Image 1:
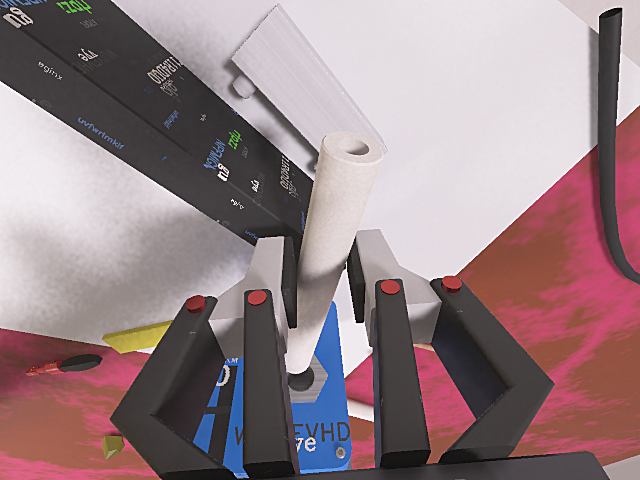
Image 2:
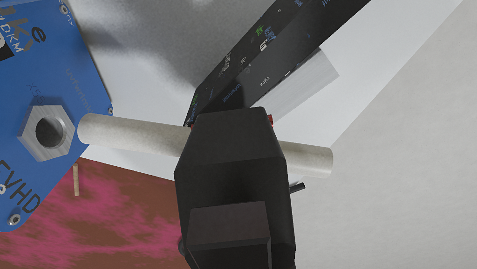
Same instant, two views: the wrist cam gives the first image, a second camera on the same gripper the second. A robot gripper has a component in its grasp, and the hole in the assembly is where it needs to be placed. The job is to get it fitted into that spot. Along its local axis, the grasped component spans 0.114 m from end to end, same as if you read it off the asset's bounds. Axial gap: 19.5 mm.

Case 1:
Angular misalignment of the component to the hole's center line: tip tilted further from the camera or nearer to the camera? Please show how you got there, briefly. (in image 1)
If it were straight, the component would be seen about 29° from end-on
It's seen about 24° from end-on
Its tail end leans 29 - 24 = 5° nearer to the camera, so its tip points further from the camera
Answer: further
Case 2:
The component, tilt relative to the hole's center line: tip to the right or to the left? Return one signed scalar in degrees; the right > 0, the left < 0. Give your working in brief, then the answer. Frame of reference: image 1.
Tip at (295, 358)
50 mm back along its center line: (310, 301)
If it were straight, that would be at (292, 291)
The difference has a component of 18.0 px to the right
At about 2.66 px/mm, that's 18.0 / 2.66 = 6.8 mm
Its tail end leans asin(6.8 / 50) = 8° that way, so its tip points to the left
Answer: -8
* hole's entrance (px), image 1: (300, 375)
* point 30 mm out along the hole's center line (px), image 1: (299, 345)
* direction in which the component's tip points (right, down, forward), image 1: [-0.17, 0.69, 0.70]
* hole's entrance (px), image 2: (52, 131)
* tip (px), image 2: (89, 128)
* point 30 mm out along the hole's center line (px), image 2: (113, 130)
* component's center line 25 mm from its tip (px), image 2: (141, 136)
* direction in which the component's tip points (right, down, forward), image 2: [-0.99, -0.14, 0.00]
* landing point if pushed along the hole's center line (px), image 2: (48, 129)
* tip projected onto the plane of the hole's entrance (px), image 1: (296, 377)
